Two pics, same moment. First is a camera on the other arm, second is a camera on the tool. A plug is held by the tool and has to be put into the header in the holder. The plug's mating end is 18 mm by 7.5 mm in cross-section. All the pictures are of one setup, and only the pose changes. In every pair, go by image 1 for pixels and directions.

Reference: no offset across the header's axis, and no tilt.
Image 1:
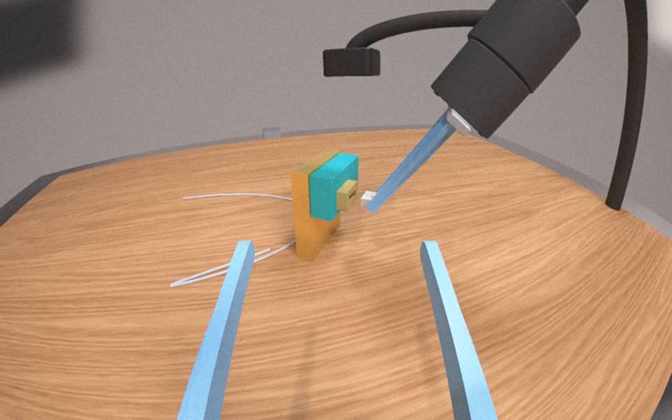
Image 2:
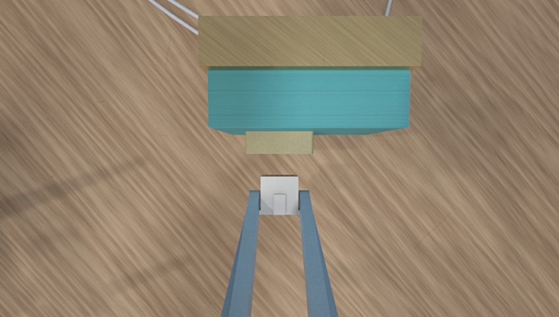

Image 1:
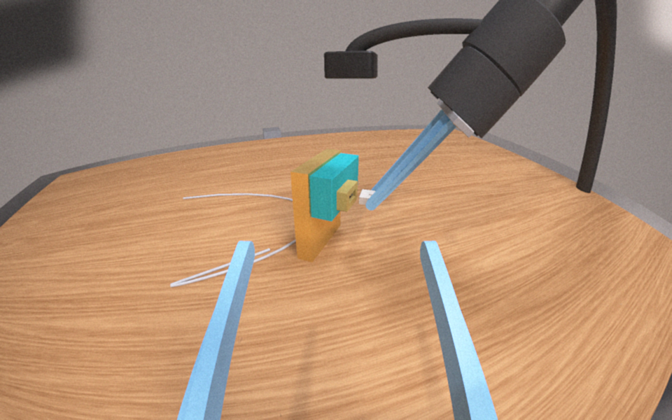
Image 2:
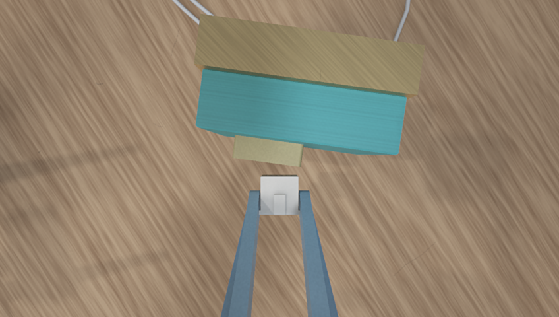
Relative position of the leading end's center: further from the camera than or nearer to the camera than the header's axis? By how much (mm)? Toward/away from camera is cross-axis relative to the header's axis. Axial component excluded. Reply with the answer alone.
Further, 7 mm
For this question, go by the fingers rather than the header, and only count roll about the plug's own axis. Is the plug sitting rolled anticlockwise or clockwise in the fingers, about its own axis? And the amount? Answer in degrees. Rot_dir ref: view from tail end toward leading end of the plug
0 degrees
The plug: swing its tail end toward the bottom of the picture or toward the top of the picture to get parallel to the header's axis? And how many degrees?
Down, 2 degrees
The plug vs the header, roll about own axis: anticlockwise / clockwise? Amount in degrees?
0 degrees
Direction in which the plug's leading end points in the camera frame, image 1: [-0.97, -0.13, 0.21]

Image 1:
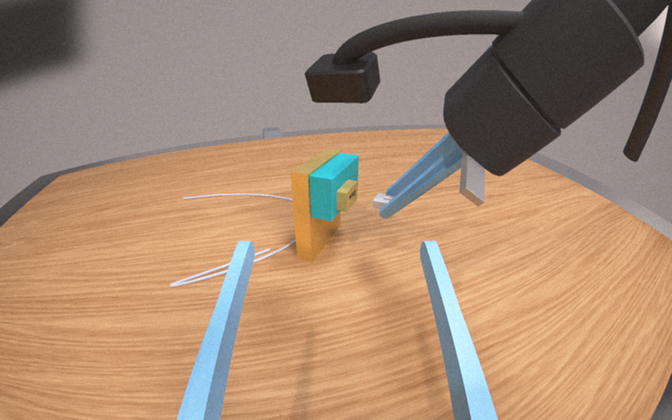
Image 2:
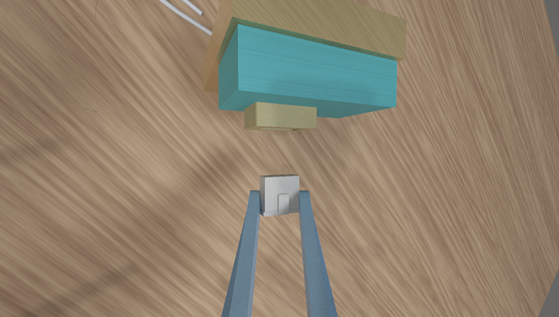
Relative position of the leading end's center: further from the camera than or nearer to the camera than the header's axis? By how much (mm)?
0 mm
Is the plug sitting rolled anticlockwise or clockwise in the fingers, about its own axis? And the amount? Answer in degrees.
Clockwise, 24 degrees
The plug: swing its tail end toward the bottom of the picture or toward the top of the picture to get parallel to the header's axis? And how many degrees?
0 degrees
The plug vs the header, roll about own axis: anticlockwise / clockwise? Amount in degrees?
0 degrees
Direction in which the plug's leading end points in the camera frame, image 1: [-0.93, -0.18, 0.33]

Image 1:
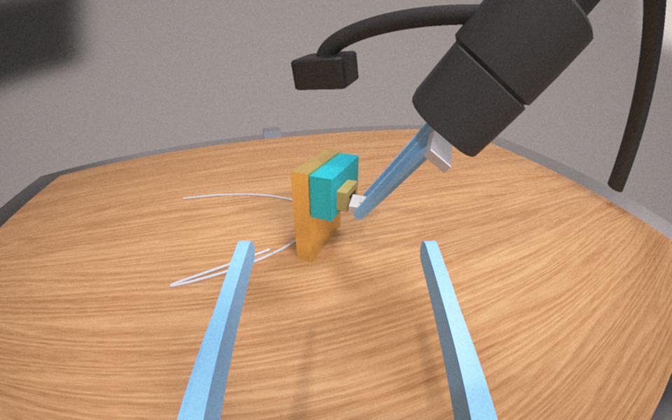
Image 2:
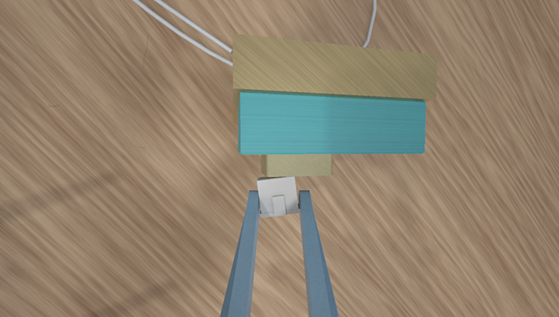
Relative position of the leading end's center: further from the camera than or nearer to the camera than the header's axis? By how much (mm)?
Nearer, 6 mm
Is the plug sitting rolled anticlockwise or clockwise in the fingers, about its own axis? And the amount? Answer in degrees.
0 degrees
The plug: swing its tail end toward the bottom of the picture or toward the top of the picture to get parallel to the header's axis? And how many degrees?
Down, 1 degree
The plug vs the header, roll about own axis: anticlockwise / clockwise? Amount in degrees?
Anticlockwise, 12 degrees
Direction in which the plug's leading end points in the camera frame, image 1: [-0.97, -0.16, 0.19]

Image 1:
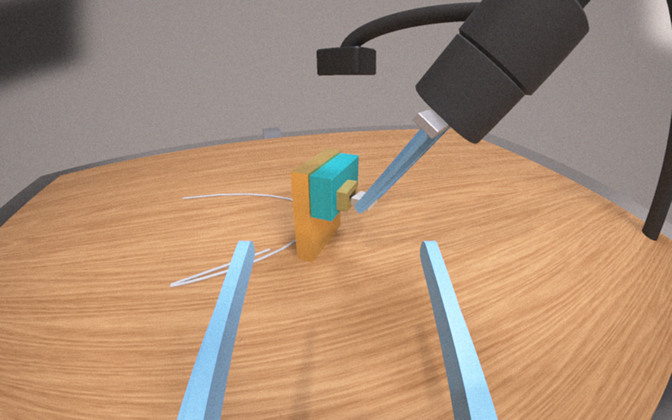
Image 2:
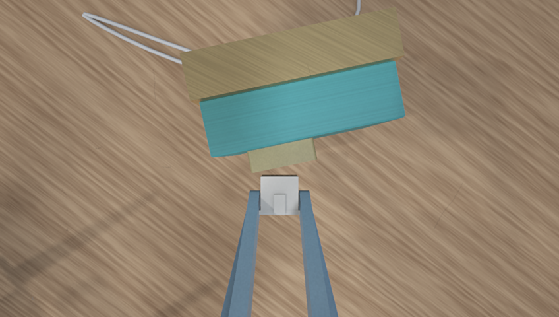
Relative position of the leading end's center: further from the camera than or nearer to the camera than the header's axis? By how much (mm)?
Nearer, 3 mm
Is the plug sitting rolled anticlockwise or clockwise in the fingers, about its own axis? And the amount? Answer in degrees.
0 degrees
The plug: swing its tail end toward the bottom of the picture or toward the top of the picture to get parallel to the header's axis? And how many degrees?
Up, 6 degrees
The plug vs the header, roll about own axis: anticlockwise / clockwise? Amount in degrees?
0 degrees
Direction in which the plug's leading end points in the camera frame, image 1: [-0.83, -0.26, 0.49]
